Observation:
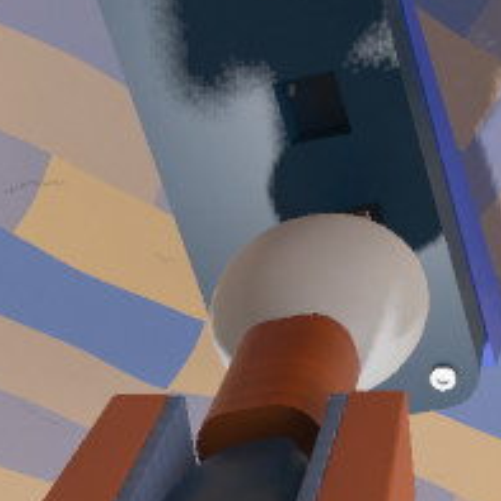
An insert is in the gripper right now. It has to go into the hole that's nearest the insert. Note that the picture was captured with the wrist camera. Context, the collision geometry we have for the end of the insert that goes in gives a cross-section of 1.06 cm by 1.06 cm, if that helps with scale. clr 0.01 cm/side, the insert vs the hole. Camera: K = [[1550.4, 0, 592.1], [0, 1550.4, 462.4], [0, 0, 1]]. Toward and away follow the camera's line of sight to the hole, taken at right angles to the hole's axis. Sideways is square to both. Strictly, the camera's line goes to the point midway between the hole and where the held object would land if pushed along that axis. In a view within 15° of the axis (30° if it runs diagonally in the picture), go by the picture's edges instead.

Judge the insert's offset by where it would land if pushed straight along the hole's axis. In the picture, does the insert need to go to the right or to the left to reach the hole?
It needs to go to the right.
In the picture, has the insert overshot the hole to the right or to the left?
It has overshot to the left.
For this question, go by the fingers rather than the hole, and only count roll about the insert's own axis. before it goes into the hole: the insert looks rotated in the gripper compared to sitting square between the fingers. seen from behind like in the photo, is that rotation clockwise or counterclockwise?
counterclockwise
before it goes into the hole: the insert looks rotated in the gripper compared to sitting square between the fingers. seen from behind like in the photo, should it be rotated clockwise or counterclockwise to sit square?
clockwise
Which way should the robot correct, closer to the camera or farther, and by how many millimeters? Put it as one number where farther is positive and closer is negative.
+2.2 mm
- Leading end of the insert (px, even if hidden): (343, 247)
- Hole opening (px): (352, 244)
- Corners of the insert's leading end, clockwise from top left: (307, 225), (363, 214), (379, 268), (323, 278)
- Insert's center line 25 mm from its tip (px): (314, 324)
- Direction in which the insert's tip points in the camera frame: [0.01, -0.50, 0.86]
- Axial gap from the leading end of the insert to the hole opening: 0.69 cm
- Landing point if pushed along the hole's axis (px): (350, 228)
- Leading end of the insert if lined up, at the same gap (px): (345, 263)
